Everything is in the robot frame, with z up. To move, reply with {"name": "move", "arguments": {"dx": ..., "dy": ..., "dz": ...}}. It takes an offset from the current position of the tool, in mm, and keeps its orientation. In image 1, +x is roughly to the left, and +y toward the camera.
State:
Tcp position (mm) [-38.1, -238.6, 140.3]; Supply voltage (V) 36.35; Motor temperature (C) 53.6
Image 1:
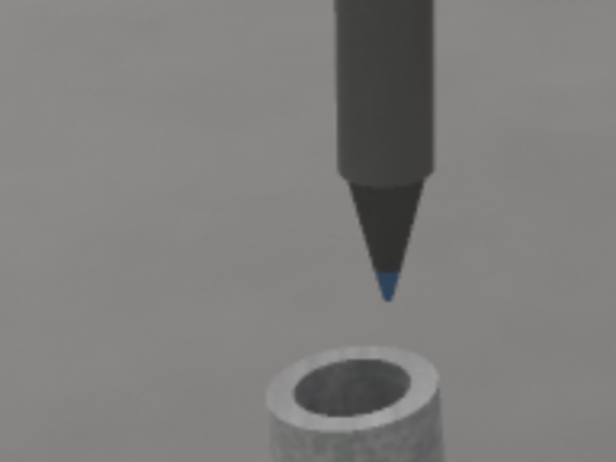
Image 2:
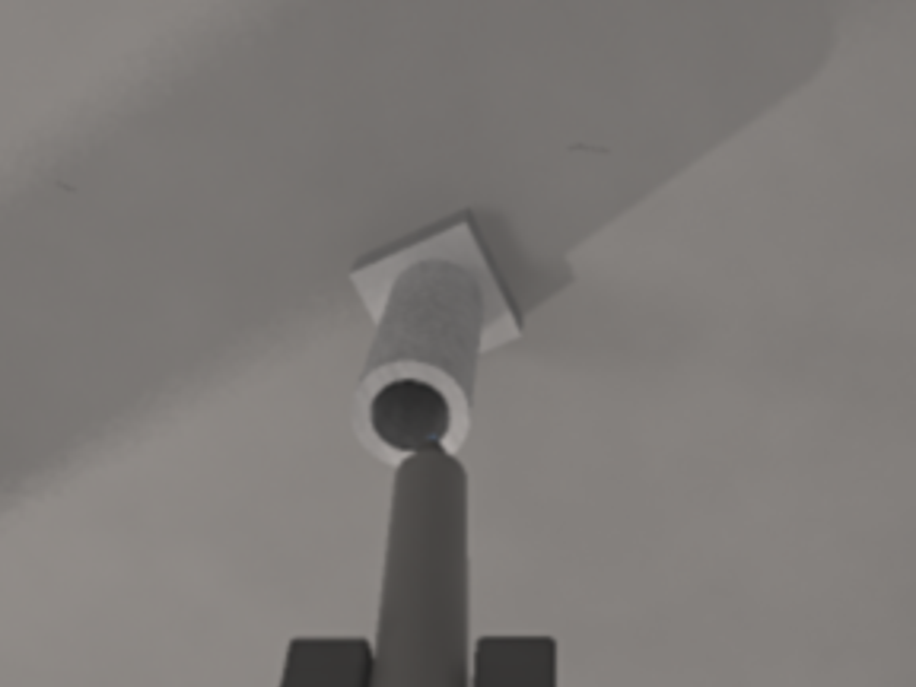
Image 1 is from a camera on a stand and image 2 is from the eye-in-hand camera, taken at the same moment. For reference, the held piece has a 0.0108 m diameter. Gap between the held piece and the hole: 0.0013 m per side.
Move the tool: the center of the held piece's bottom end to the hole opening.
{"name": "move", "arguments": {"dx": 4.8, "dy": -0.9, "dz": -10.8}}

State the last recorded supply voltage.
36.35 V

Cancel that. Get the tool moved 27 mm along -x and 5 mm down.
{"name": "move", "arguments": {"dx": -27.0, "dy": 0.0, "dz": -5.0}}
